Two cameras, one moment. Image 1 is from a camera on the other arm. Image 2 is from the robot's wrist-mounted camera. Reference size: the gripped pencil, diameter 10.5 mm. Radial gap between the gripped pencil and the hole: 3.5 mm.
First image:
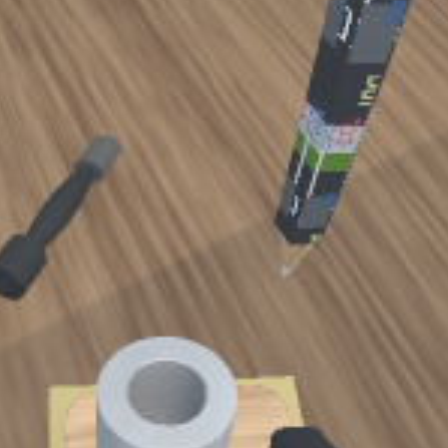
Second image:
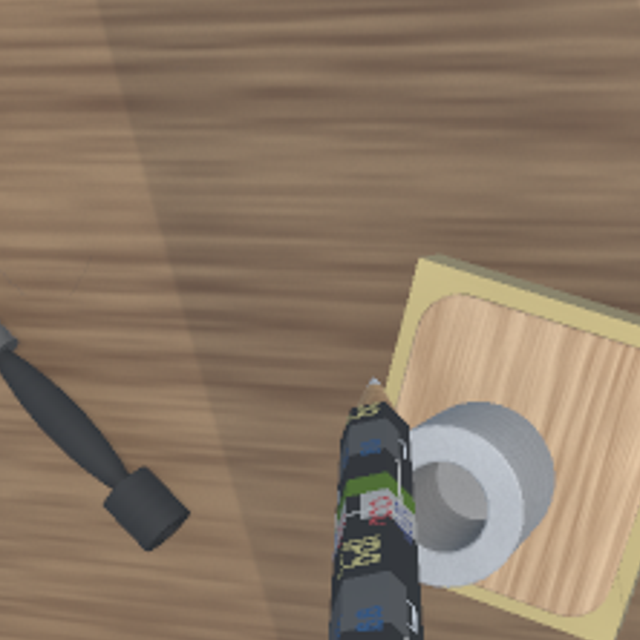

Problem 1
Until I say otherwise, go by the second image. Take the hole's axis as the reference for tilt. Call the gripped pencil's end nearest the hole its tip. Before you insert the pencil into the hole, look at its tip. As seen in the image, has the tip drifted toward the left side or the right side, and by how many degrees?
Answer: The left side, 19 degrees

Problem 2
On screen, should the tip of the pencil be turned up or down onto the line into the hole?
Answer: down

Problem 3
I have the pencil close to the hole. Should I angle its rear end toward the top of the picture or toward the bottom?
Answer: Top

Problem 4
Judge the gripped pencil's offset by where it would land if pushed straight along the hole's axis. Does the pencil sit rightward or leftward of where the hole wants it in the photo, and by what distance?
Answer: Leftward, 4.8 mm

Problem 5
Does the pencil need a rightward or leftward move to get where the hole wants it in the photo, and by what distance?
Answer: Rightward, 4.8 mm

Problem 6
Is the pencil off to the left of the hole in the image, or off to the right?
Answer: It's off to the left.

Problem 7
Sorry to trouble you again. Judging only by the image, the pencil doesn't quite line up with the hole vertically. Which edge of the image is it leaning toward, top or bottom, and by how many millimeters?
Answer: Top, 27.3 mm

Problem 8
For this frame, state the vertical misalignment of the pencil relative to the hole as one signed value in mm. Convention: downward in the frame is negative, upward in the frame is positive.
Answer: +27.3 mm
